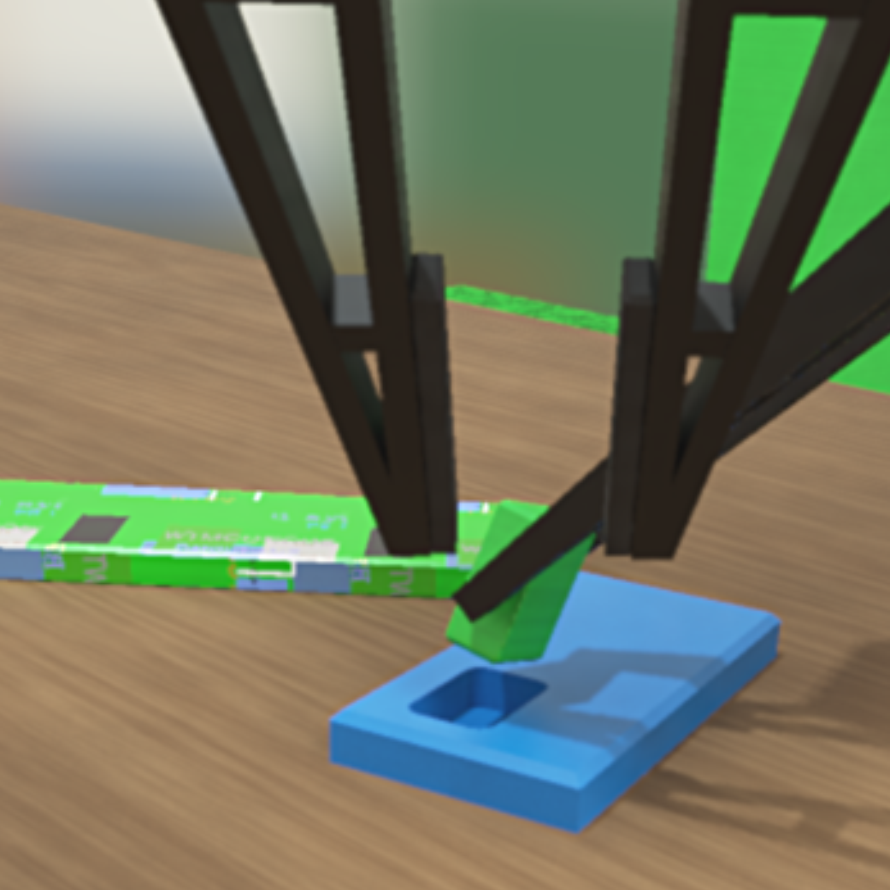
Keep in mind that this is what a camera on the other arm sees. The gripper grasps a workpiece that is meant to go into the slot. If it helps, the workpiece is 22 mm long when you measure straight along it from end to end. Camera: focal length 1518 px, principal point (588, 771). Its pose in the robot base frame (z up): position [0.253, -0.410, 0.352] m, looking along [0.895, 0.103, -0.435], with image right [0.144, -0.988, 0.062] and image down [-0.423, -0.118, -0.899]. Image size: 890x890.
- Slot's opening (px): (479, 696)
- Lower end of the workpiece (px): (493, 651)
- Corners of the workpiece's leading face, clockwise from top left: (447, 641), (493, 638), (536, 661), (493, 665)
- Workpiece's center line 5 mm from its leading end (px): (506, 620)
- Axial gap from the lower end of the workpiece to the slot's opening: 7.1 mm
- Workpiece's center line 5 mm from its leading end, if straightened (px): (494, 619)
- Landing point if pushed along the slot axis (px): (491, 696)

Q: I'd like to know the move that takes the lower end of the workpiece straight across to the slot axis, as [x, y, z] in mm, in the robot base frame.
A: [-0.5, 1.7, 0.0]

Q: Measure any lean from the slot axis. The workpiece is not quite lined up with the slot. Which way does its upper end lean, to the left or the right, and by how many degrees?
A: To the right, 20.1°

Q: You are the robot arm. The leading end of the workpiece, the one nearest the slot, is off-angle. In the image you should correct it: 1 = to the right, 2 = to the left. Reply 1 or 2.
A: 1

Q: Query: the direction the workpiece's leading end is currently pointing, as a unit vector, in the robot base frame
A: [-0.20, 0.31, -0.93]

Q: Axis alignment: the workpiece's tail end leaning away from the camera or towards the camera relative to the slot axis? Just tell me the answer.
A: Away

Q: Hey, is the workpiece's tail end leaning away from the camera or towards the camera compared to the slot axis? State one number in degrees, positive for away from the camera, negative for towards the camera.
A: 8.3

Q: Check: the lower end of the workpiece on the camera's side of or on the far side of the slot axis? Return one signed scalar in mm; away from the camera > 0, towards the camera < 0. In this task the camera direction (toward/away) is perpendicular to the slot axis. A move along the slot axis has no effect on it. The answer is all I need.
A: 0.2

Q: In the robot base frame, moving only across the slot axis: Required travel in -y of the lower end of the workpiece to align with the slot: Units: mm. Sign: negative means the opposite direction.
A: -1.7

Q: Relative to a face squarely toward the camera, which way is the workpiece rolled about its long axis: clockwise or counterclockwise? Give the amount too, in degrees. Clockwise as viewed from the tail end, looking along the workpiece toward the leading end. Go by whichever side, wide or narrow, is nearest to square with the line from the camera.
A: Clockwise, 22.8 degrees
